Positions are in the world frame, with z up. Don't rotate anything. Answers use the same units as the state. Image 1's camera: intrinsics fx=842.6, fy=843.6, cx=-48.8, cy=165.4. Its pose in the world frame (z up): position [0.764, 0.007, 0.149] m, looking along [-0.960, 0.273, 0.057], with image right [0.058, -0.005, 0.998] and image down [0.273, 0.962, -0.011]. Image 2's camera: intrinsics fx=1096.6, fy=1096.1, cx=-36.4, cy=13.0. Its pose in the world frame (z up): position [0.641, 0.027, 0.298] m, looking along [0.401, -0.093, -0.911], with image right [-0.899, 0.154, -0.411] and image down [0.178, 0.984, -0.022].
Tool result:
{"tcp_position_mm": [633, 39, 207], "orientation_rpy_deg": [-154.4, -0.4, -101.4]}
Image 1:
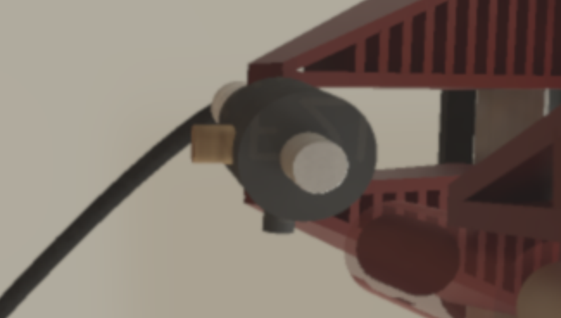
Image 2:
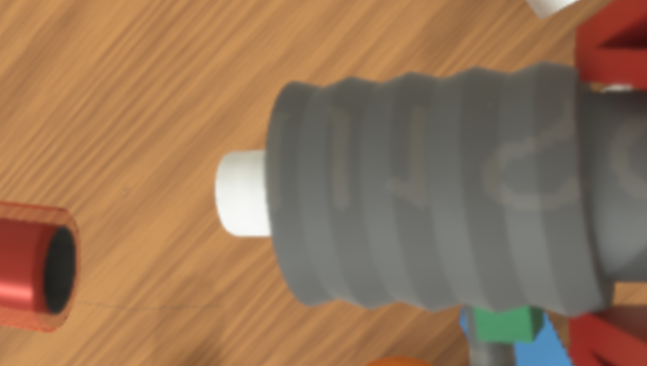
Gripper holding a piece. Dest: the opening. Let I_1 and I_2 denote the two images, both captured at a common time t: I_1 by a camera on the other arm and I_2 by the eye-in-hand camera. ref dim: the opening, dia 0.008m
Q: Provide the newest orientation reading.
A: [-154.4, -0.4, -101.4]
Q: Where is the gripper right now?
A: [633, 39, 207]
